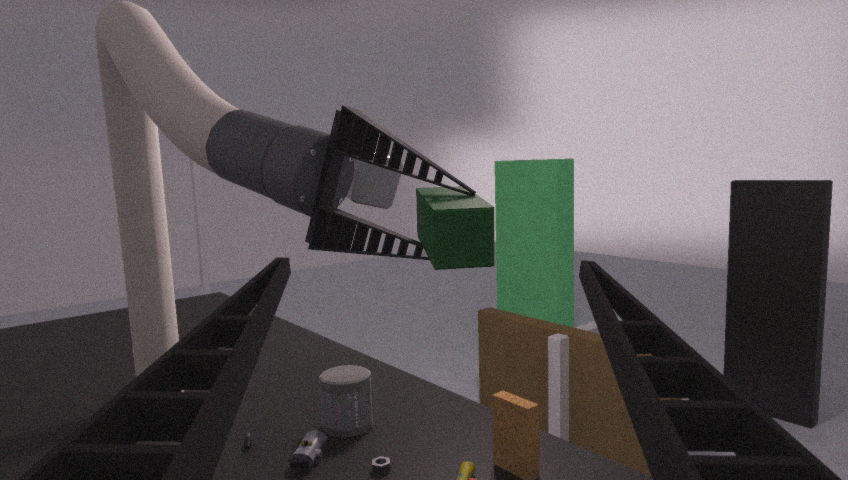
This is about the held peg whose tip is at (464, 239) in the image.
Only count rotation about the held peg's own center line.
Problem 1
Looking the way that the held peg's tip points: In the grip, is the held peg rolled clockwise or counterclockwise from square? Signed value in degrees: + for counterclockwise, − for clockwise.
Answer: -17
